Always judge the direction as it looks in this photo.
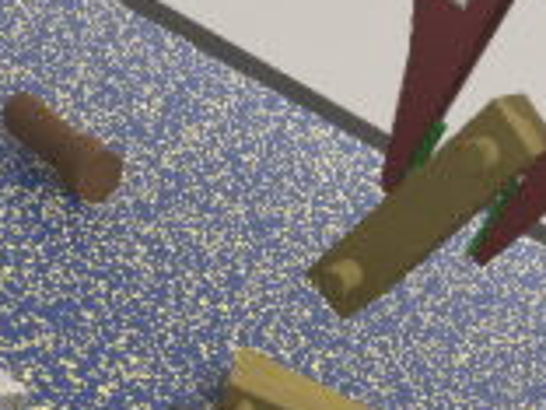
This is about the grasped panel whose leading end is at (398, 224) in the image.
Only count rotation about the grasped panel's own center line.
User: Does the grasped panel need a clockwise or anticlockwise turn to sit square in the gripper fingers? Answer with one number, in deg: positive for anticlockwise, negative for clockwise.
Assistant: 16
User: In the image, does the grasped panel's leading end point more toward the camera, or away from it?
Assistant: Toward
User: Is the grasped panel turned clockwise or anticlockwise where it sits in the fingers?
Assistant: Clockwise
